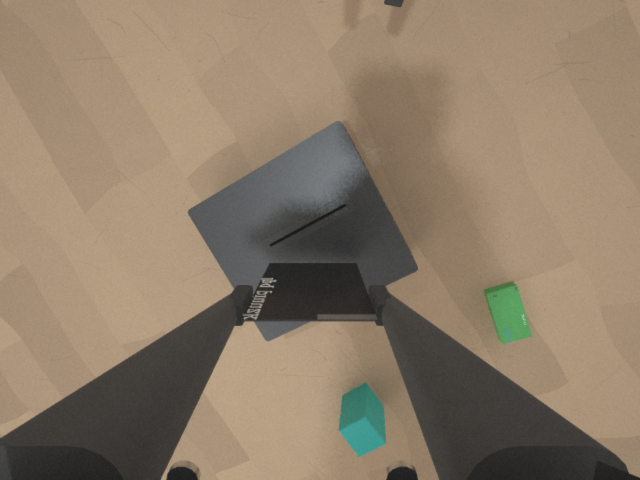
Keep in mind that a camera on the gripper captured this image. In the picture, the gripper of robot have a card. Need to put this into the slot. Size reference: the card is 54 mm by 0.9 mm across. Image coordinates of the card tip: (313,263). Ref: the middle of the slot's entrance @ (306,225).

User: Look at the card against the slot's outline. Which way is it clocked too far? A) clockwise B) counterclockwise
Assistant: A

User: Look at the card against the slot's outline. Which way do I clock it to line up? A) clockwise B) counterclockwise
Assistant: B

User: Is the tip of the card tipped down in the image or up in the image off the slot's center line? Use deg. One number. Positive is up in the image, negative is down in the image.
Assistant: -1

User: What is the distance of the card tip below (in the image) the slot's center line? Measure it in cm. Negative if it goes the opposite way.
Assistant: 2.28

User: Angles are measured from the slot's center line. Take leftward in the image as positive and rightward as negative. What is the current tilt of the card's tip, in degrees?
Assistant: 7°

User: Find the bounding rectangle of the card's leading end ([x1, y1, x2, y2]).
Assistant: [271, 262, 354, 264]

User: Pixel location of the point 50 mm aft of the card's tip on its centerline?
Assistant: (311,290)

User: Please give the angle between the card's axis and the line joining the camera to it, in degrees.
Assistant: 15°

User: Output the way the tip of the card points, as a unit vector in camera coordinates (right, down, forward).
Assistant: [0.00, -0.20, 0.98]

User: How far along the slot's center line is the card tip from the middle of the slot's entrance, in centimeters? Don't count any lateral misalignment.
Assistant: Hard to tell from nearly end-on: probably 0.00 to 2.30 cm. A side view would help.

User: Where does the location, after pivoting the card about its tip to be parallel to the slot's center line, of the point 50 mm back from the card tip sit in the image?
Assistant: (298,292)

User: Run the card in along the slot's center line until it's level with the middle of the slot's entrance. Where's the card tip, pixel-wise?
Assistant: (314,261)

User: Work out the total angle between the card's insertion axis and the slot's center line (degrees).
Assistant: 7°
